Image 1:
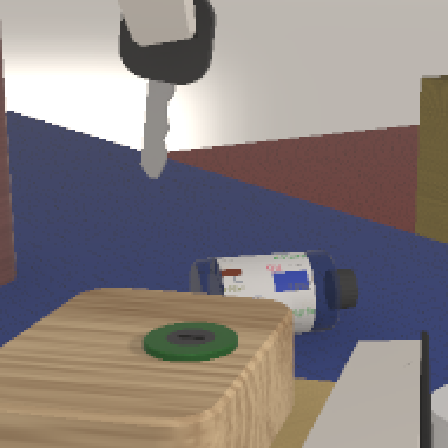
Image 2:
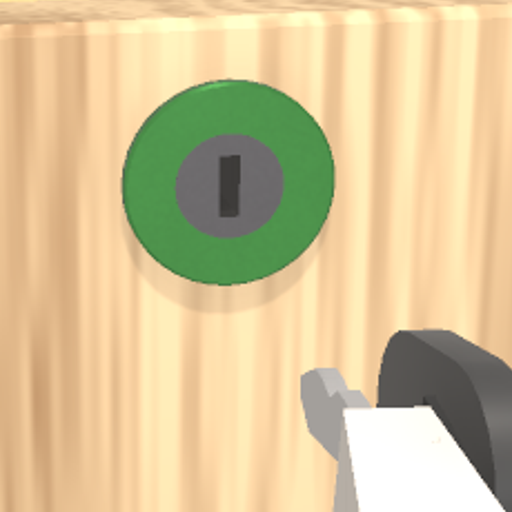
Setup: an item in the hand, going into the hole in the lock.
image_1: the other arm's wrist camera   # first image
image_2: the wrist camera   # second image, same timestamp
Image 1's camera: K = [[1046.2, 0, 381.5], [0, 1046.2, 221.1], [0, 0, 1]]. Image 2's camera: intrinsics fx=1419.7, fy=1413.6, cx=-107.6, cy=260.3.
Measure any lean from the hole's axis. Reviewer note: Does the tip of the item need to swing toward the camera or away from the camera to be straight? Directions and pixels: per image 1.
The tip needs to swing 3° toward the camera.

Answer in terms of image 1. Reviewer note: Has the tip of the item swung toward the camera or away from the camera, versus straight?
The tip has swung 3° away from the camera.

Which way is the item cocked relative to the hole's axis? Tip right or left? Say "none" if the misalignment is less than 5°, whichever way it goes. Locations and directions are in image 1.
Left

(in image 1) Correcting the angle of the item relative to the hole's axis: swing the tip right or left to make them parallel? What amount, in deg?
6° right

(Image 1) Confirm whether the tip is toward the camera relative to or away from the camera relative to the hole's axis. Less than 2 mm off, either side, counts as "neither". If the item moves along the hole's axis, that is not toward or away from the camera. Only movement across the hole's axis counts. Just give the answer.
Away

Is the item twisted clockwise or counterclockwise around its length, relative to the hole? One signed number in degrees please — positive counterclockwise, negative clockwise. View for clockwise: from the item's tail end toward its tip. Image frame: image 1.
0

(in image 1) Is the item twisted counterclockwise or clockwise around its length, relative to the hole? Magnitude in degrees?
0°
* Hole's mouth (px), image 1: [190, 337]
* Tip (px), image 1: [153, 177]
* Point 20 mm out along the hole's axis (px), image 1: [189, 265]
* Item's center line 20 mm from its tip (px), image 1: [160, 101]
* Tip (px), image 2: [310, 386]
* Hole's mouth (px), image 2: [229, 186]
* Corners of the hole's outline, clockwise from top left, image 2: [219, 156], [240, 155], [239, 216], [218, 217]
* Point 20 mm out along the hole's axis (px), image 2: [263, 227]
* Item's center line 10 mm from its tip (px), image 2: [339, 413]
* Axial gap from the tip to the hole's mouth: 43 mm
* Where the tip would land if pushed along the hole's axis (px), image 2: [225, 261]
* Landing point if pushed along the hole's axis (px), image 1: [157, 333]
